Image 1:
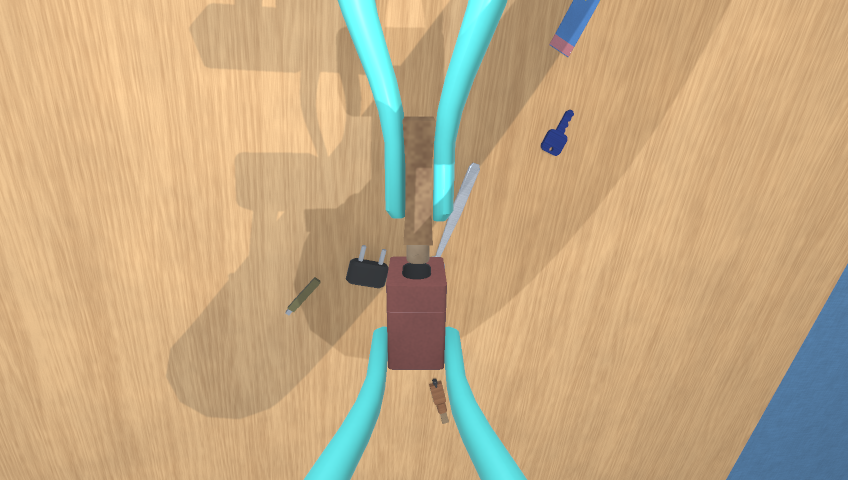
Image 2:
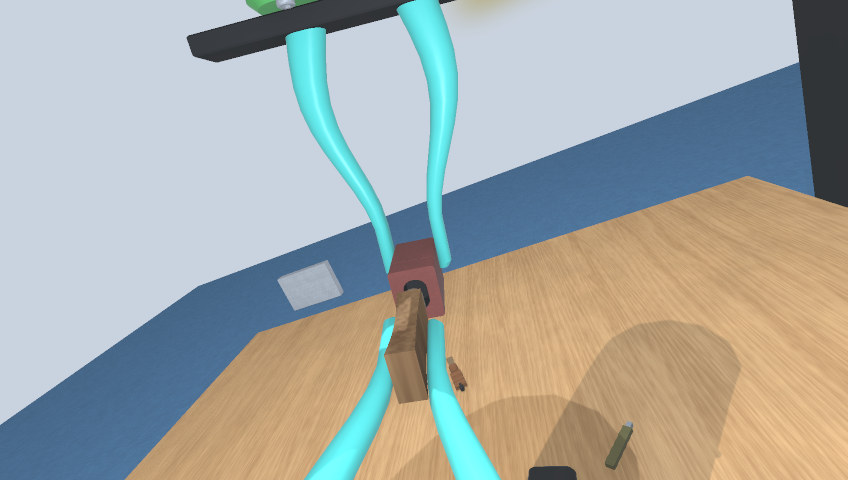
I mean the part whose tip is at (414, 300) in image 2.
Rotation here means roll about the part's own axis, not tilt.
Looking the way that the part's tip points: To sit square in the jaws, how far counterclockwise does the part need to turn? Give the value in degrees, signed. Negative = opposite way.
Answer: -16

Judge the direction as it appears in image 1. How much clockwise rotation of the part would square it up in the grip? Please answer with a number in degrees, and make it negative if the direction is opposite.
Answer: 16

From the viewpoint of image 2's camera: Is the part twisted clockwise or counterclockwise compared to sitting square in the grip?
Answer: Counterclockwise

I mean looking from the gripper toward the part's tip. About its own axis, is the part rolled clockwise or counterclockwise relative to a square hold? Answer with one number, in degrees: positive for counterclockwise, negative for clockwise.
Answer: 16
